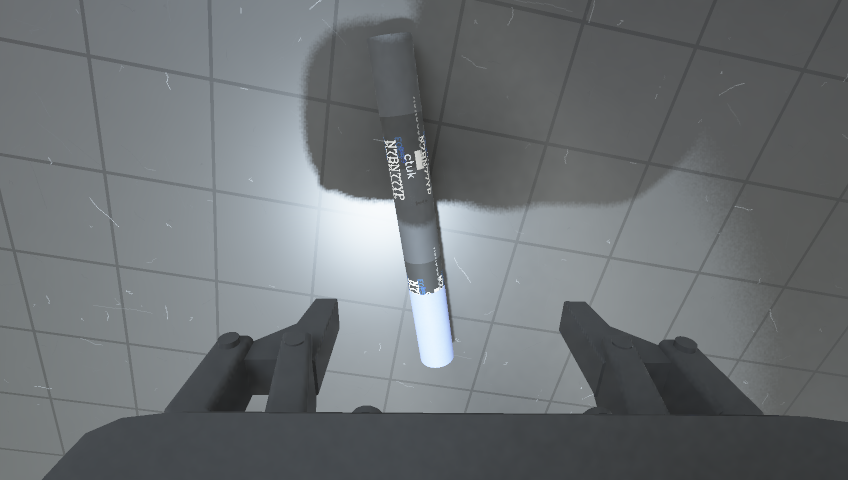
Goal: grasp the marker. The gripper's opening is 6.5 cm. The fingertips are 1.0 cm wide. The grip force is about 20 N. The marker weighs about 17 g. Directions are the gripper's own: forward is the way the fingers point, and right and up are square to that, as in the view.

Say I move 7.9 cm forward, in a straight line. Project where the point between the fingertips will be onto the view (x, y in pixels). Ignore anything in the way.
(438, 221)

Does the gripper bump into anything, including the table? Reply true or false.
true

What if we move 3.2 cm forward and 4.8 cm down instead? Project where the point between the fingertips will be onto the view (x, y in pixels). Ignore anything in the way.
(439, 367)

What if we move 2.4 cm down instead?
(447, 379)

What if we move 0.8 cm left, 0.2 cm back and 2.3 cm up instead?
(424, 243)

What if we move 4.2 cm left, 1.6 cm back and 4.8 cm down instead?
(308, 479)
